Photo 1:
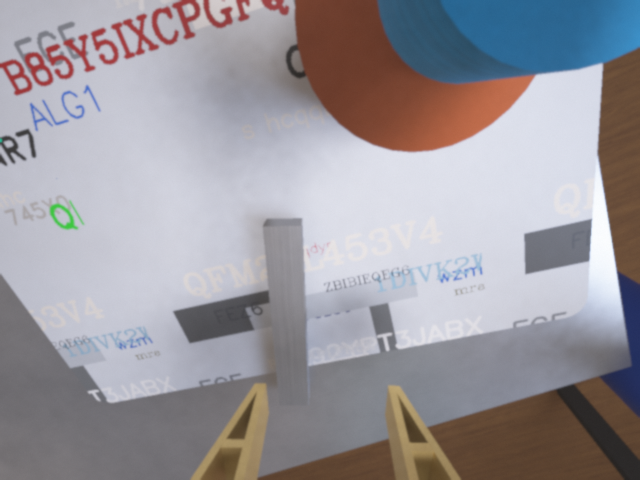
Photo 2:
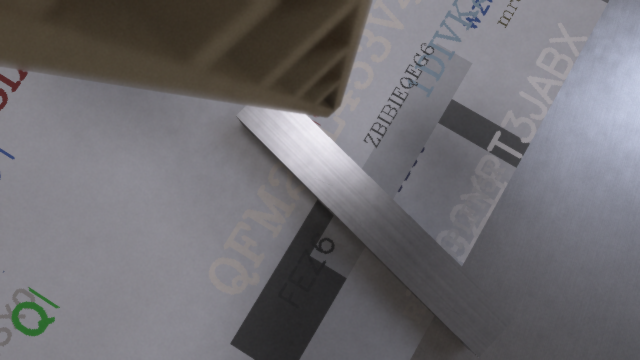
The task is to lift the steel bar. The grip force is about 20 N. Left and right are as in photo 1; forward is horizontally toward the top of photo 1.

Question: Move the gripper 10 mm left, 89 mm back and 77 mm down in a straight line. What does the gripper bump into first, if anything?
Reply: Nothing
